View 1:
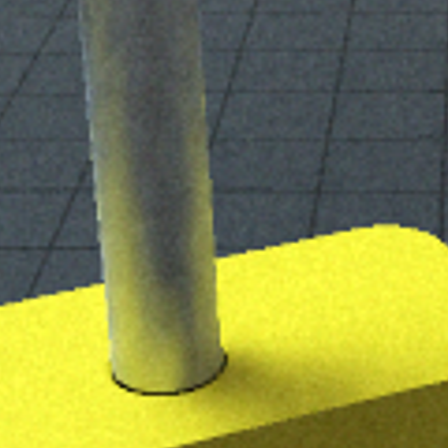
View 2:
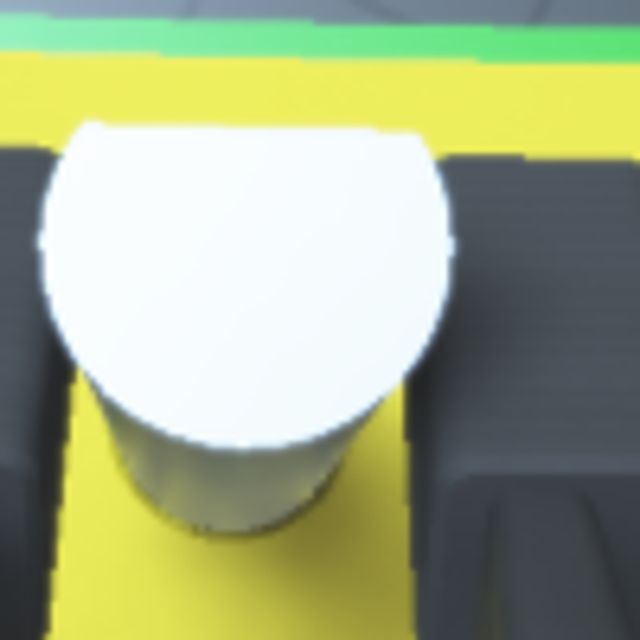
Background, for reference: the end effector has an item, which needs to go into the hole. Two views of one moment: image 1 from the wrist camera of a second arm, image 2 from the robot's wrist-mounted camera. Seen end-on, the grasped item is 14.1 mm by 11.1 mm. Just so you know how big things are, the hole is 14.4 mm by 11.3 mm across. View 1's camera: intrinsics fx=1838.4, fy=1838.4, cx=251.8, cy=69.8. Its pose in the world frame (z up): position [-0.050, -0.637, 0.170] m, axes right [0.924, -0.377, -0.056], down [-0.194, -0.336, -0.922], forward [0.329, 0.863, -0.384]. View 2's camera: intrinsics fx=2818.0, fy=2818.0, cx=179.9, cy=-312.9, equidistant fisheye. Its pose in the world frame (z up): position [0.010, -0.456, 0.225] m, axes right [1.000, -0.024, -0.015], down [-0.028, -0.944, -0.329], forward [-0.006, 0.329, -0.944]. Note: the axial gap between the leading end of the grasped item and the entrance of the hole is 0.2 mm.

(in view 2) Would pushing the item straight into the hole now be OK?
Yes. It's lined up and straight, so guide it straight in.
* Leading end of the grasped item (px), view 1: (166, 362)
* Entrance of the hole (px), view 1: (166, 363)
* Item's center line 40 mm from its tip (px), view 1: (143, 73)
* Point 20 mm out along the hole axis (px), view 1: (154, 223)
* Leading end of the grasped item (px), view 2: (229, 420)
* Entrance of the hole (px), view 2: (229, 419)
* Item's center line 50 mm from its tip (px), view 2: (237, 340)
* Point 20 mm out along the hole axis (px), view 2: (230, 393)
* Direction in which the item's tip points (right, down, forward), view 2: [0.01, 0.33, 0.94]
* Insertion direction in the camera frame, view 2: [0.02, 0.33, 0.94]
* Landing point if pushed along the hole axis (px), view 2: (229, 421)
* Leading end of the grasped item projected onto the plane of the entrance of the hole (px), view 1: (167, 363)
